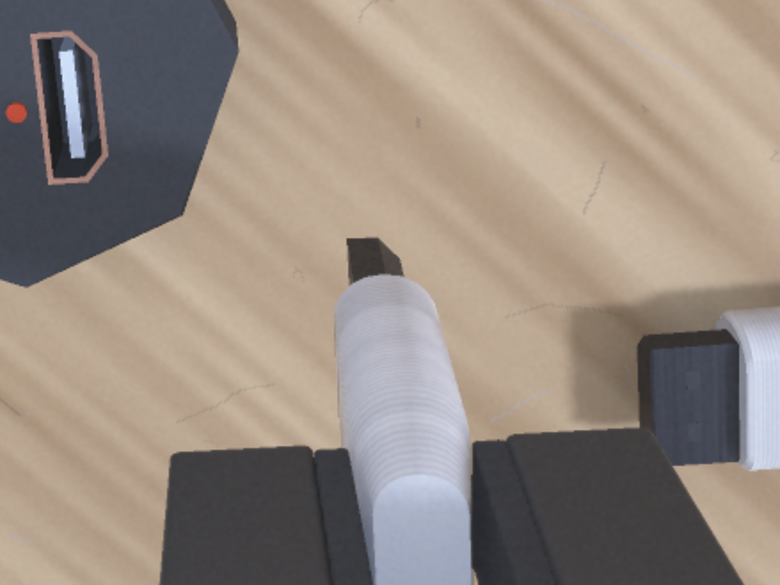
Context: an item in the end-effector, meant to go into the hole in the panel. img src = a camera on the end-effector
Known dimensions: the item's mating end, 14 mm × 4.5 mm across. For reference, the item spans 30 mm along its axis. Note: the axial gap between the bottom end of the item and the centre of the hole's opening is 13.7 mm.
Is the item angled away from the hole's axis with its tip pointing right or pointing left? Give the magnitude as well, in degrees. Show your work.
Tip at [376, 309]
30 mm back along its center line: [422, 559]
If it were straight, that would be at [442, 560]
The difference has a component of 19.5 px left
At about 15.86 px/mm, that's 19.5 / 15.86 = 1.2 mm
Its back end leans asin(1.2 / 30) = 2° that way, so its tip points right
Answer: 2° right
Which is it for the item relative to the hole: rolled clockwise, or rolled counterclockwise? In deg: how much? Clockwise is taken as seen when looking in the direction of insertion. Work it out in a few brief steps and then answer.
Across its tip, its midline runs from [350, 309] to [401, 308]
Matched to the hole, that would run from [350, 309] to [401, 308]
So it's rolled about 0°
Answer: 0°
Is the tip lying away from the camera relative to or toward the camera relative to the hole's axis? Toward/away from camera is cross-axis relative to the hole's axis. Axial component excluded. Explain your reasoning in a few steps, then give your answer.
Tip at [376, 309], hole at [71, 107]
Gap along the axis ≈ 13.7 mm
Pushed straight in, it lands at [356, 235]
Its miss has a component of 129.6 px away from the camera
Scale that way ≈ 9.41 px/mm
Offset = 129.6 / 9.41 = 13.8 mm
Answer: Away
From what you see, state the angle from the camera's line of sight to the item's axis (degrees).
31
